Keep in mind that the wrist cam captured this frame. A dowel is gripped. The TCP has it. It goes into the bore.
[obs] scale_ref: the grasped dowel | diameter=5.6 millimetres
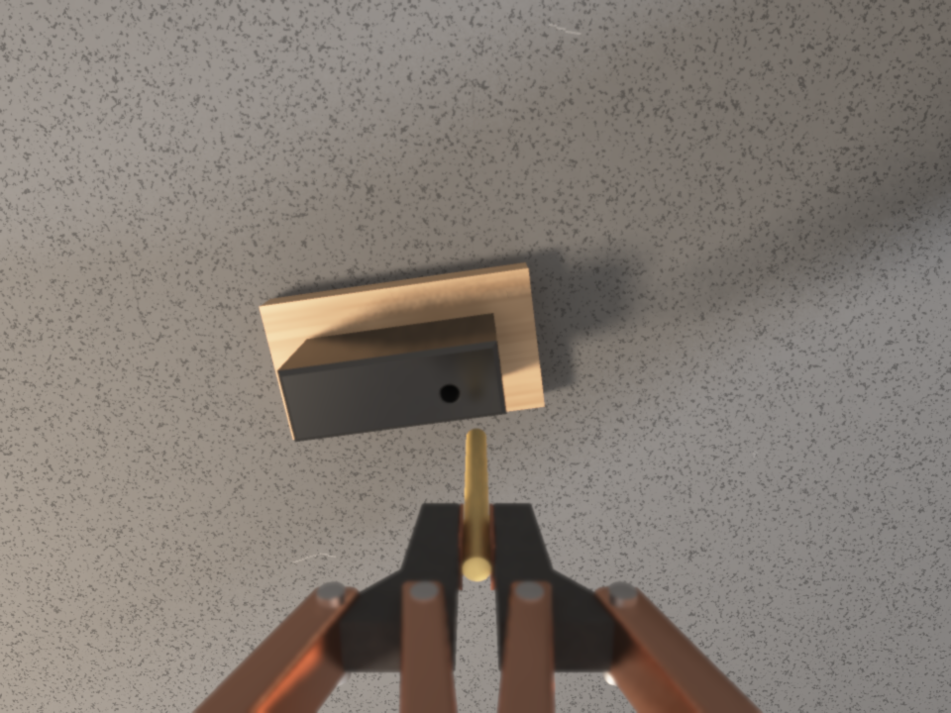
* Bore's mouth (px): (449, 394)
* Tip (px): (476, 437)
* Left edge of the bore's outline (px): (440, 394)
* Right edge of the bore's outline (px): (459, 394)
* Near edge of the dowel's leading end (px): (476, 428)
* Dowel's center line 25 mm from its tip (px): (476, 485)
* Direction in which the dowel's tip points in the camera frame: [0.00, -0.34, 0.94]
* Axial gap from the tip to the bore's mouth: 0.0170 m
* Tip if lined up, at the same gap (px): (447, 416)
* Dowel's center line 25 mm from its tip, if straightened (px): (476, 481)
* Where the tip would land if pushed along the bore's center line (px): (476, 413)

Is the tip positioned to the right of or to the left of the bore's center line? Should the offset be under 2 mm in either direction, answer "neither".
Right

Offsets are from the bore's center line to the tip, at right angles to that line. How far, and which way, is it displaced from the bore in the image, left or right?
8.3 mm right

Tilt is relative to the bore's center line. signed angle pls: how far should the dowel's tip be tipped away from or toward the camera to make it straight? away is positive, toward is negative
+2°

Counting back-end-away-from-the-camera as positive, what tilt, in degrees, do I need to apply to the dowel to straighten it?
-2 degrees

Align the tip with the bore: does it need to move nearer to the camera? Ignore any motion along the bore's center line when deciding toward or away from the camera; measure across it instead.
Yes

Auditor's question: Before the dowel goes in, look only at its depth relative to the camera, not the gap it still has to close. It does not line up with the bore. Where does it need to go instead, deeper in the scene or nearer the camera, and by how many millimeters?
Nearer the camera, 5.8 mm
